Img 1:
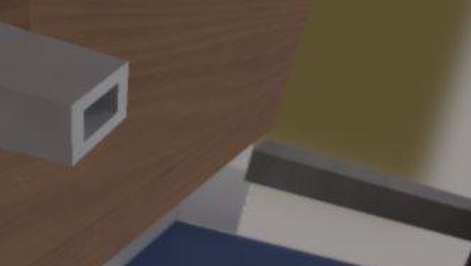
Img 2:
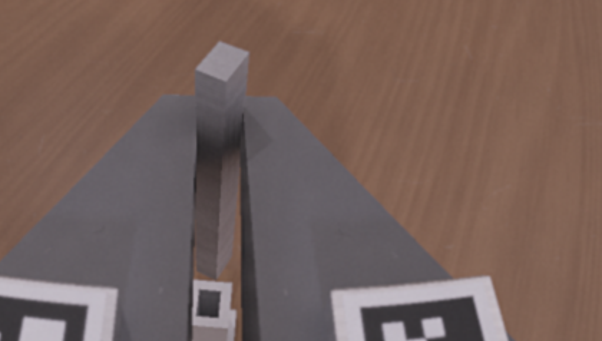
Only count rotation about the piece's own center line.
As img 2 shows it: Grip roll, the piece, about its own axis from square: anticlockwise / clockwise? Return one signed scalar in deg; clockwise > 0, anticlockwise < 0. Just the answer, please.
+29
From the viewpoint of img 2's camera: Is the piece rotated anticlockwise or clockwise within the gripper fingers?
clockwise
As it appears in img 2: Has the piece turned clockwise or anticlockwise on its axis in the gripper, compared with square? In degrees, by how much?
29 degrees clockwise
